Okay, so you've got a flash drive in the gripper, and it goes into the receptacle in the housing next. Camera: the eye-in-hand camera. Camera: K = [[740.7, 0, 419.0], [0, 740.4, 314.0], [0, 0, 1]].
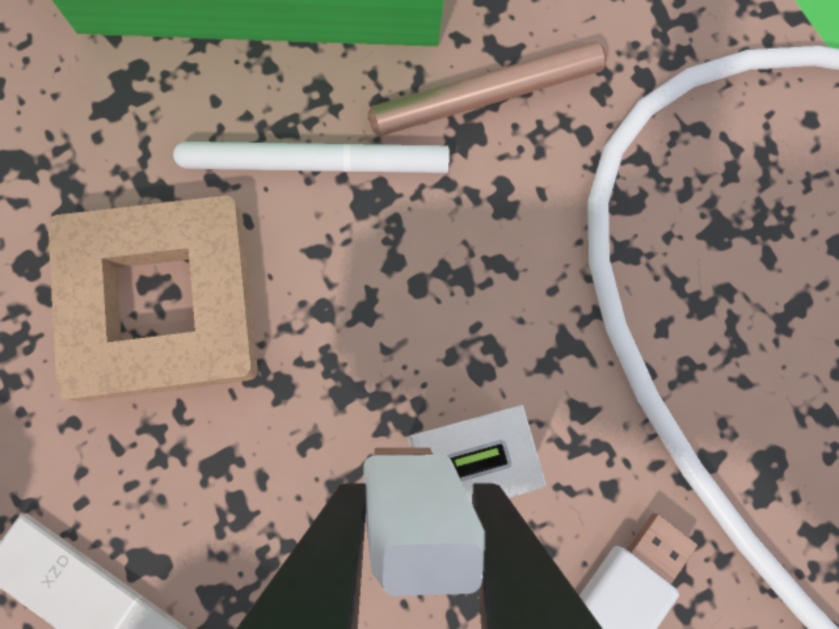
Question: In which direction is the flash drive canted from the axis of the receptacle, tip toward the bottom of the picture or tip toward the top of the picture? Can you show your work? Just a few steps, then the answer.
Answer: Tip at (402, 457)
50 mm back along its center line: (432, 567)
If it were straight, that would be at (407, 461)
The difference has a component of 107.7 px toward the bottom of the picture
At about 7.07 px/mm, that's 107.7 / 7.07 = 15.2 mm
Its rear end leans asin(15.2 / 50) = 18° that way, so its tip points toward the top of the picture
Final answer: Up
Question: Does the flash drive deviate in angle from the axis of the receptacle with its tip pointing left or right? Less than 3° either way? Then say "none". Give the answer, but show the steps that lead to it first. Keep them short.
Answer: Tip at (402, 457)
50 mm back along its center line: (432, 567)
If it were straight, that would be at (407, 461)
The difference has a component of 25.8 px right
At about 6.85 px/mm, that's 25.8 / 6.85 = 3.8 mm
Its rear end leans asin(3.8 / 50) = 4° that way, so its tip points left
Final answer: Left
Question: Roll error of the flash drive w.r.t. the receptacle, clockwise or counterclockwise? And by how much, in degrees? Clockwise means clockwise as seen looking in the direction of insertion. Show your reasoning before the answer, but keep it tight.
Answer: Across its tip, its midline runs from (374, 457) to (430, 457)
Matched to the receptacle, that would run from (374, 465) to (429, 449)
So it's rolled about 15° clockwise
Final answer: Clockwise, 15°
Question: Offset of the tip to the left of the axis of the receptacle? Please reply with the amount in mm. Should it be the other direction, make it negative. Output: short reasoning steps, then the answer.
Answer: Tip at (402, 457), receptacle at (478, 461)
Gap along the axis ≈ 4.5 mm
Pushed straight in, it lands at (402, 457)
Its miss has a component of 76.6 px left
Scale that way ≈ 4.57 px/mm
Offset = 76.6 / 4.57 = 16.8 mm
Final answer: 16.8
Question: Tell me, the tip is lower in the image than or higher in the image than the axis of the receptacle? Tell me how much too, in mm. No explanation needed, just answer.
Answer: Higher, 0.9 mm
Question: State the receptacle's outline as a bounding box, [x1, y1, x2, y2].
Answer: [448, 443, 508, 479]
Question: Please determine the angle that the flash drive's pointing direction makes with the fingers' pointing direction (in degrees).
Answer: 25°
